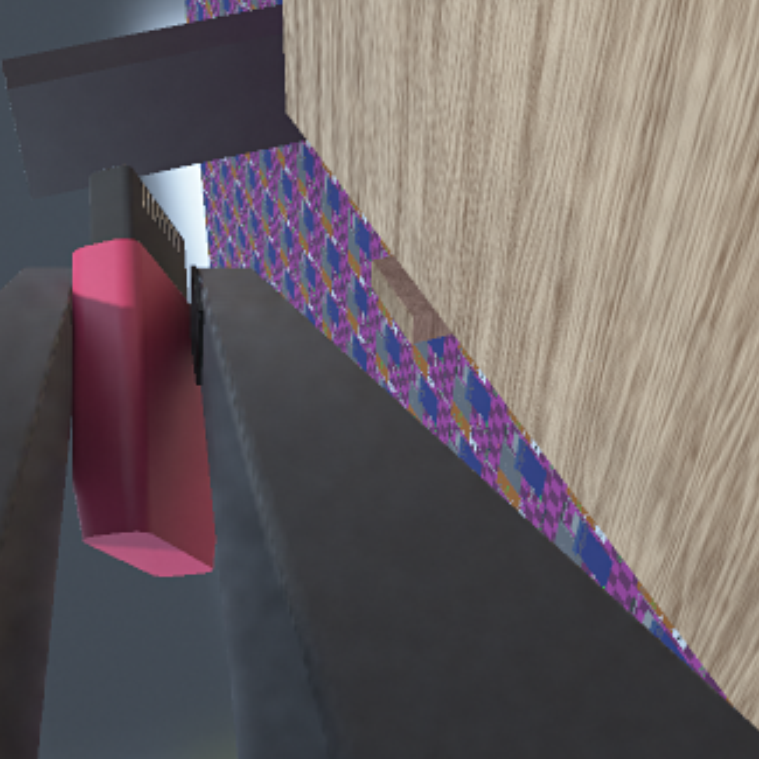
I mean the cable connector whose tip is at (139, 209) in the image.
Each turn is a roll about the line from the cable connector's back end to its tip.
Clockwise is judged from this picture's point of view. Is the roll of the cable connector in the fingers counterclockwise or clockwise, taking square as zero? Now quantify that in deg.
22° counterclockwise
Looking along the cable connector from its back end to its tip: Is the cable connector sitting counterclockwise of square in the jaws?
yes
